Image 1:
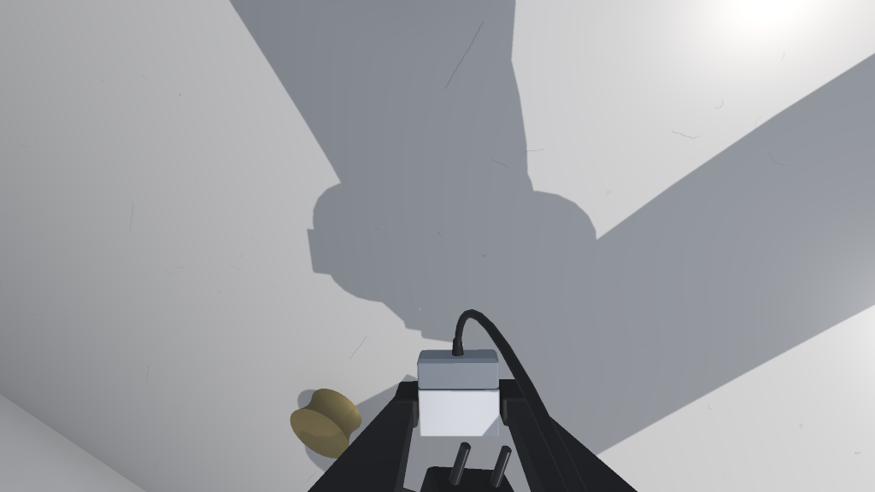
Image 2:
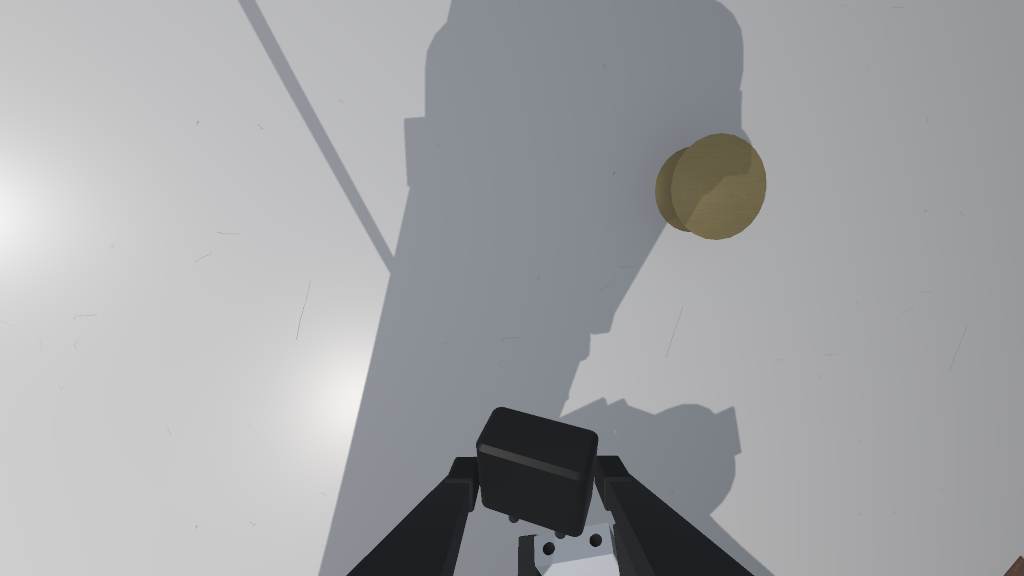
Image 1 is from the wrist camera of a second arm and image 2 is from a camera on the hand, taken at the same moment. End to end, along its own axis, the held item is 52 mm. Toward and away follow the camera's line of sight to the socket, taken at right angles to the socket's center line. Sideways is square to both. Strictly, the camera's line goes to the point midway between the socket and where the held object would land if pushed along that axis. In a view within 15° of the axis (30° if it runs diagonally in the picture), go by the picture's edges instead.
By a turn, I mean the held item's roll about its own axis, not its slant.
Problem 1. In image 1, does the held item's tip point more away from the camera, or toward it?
Toward
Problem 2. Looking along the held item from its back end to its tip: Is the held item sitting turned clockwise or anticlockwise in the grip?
Clockwise
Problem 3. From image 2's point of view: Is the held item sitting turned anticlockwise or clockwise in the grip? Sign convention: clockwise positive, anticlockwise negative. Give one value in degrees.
+20.0
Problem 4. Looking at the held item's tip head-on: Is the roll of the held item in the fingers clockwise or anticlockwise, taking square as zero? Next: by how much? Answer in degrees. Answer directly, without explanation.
Anticlockwise, 20.0°
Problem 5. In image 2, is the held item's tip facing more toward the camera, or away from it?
Away
